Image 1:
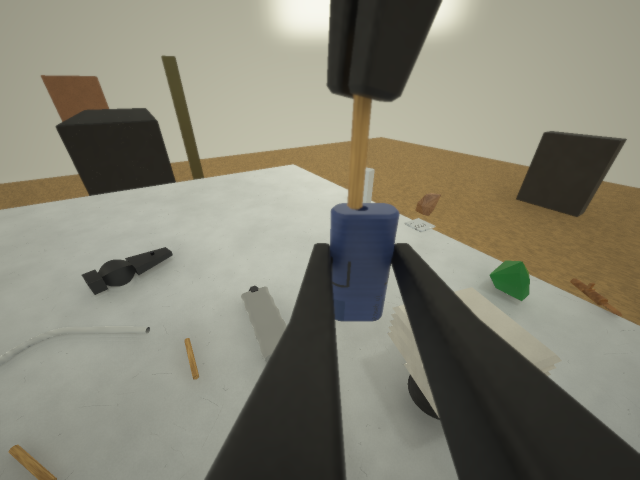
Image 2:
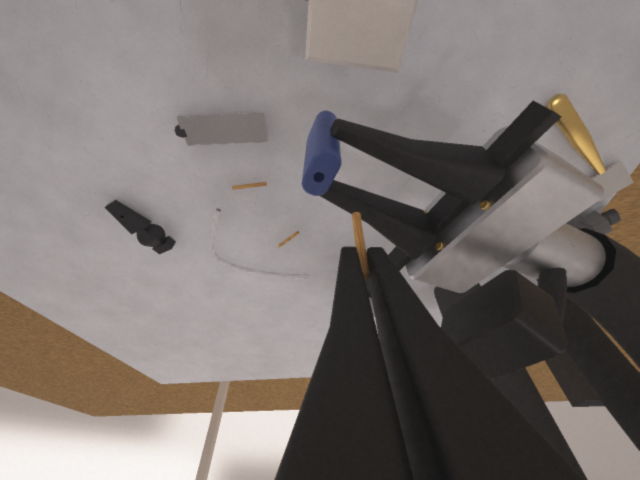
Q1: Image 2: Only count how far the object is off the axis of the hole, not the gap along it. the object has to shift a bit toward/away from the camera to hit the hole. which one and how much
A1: toward, 15.8 mm
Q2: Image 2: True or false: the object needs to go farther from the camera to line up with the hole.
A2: False
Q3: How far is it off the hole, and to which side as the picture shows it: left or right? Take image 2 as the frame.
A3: 16.4 mm to the right
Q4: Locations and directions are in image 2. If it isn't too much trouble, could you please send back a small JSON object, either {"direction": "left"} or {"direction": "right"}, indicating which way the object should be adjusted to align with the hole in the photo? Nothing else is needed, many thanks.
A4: {"direction": "left"}
